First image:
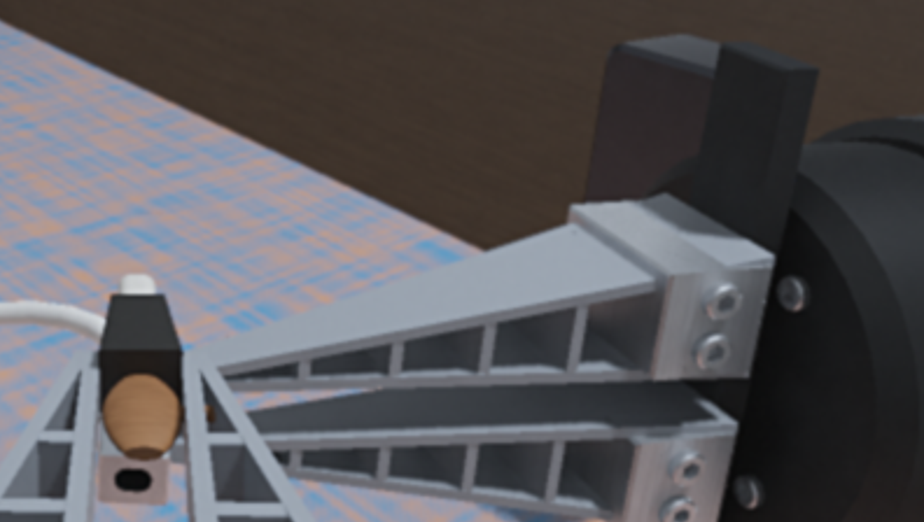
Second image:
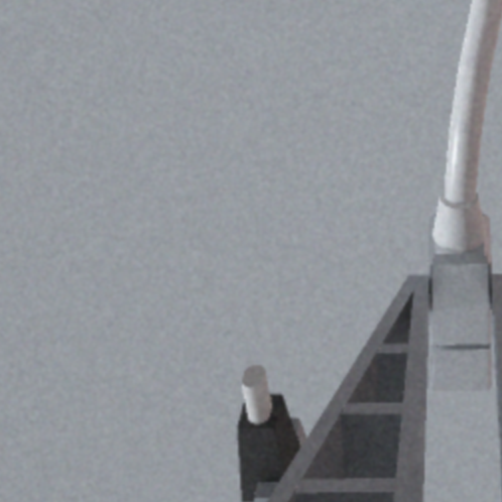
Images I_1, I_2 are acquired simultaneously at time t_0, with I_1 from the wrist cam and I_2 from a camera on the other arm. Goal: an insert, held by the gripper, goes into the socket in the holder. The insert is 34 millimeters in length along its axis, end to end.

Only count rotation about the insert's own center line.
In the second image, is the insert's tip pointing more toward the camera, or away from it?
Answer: toward
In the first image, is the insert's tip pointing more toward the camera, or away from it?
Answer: away
